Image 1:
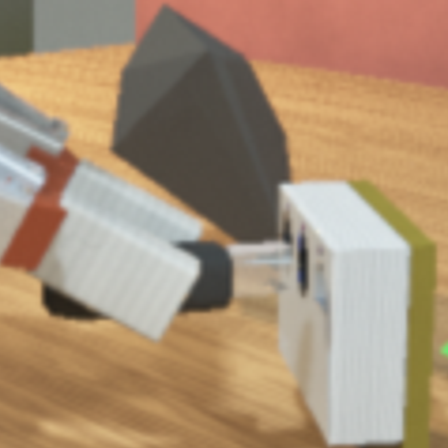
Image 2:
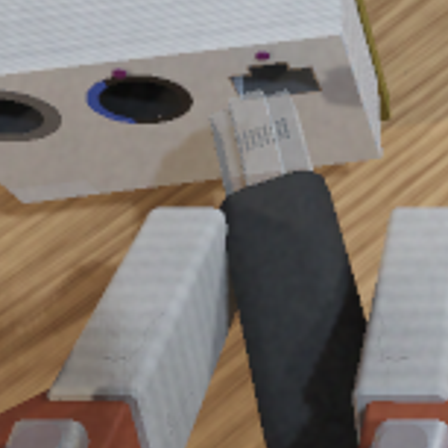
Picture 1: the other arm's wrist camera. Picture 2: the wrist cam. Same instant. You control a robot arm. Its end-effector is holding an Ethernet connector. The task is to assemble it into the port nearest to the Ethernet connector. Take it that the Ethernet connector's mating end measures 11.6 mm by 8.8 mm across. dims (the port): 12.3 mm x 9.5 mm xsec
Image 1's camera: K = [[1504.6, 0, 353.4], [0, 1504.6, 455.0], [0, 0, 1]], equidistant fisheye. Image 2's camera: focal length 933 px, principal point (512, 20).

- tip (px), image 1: (287, 270)
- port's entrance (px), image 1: (320, 289)
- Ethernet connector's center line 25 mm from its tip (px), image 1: (176, 277)
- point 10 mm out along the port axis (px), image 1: (273, 291)
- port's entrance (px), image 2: (275, 83)
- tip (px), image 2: (254, 112)
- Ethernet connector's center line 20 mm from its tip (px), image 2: (283, 232)
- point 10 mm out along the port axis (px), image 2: (275, 141)
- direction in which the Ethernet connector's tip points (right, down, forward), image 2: [-0.35, -0.76, 0.55]
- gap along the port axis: 6.7 mm
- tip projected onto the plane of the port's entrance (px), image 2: (255, 73)
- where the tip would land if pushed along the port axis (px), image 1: (318, 269)
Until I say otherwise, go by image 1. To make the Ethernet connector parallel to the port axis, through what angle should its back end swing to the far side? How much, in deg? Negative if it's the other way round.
13.3
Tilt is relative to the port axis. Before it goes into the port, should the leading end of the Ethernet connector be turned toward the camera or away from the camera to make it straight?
toward
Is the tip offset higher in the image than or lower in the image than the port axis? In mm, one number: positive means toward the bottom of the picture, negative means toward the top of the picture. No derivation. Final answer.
-4.4
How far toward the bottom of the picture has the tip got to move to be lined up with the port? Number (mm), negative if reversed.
4.4
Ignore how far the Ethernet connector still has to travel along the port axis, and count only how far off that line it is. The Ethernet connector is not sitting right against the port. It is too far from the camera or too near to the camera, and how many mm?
Too far from the camera, by 1.1 mm.
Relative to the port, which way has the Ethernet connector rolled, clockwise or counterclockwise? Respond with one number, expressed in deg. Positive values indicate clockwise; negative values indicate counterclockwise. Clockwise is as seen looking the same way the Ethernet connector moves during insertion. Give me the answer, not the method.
0.0
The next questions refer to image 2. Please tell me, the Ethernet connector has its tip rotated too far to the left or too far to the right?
Too far to the left.
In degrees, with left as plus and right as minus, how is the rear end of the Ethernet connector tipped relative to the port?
-12.3°
